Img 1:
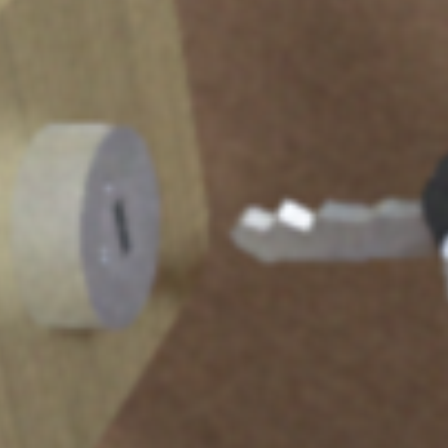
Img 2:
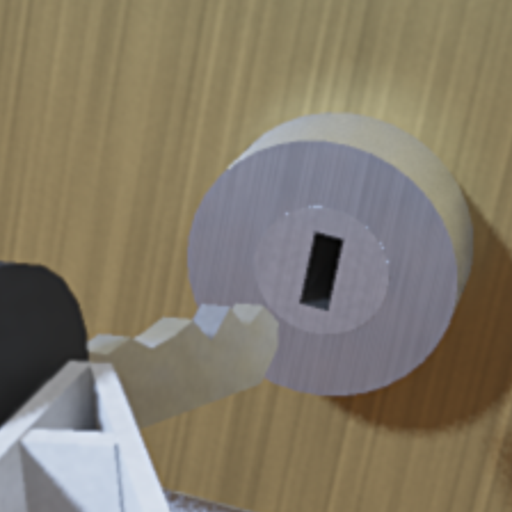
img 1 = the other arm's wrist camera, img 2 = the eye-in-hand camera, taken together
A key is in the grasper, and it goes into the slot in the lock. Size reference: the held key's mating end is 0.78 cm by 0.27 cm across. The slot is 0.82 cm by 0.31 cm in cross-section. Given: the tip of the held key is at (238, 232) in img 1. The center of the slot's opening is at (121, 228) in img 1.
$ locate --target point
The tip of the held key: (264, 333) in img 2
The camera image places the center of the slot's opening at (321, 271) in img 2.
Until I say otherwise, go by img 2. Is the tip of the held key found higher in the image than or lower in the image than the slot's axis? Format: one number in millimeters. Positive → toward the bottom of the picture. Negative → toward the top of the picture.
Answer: -0.7
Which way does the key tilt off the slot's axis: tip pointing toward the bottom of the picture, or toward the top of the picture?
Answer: Down
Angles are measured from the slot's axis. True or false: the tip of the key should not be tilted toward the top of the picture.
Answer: False
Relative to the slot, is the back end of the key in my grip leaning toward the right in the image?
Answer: No
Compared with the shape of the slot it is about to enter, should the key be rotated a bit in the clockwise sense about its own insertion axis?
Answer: Yes
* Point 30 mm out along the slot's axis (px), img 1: (334, 235)
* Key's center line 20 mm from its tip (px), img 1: (366, 228)
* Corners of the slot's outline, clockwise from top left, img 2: (314, 230), (344, 238), (328, 311), (299, 303)
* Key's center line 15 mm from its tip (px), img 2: (178, 361)
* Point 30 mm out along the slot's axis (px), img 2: (230, 405)
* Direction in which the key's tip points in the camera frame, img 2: [0.25, -0.04, 0.97]
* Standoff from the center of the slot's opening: 17.1 mm
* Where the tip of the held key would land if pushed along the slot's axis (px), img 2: (313, 264)
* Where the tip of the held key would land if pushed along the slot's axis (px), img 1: (118, 228)
